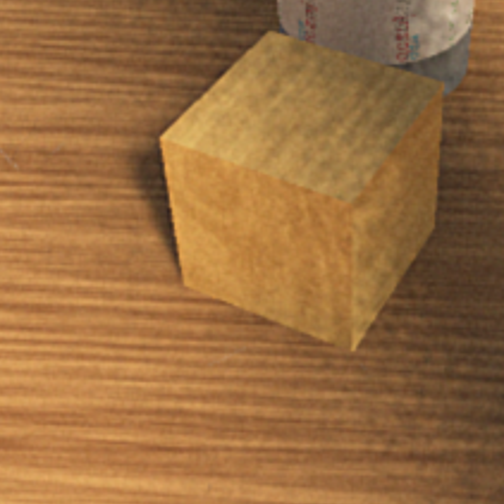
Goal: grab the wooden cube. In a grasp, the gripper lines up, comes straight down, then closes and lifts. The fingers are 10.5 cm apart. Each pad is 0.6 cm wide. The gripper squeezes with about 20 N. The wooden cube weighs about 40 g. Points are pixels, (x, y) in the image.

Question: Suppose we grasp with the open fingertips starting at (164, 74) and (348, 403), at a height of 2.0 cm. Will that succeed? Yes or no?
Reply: No
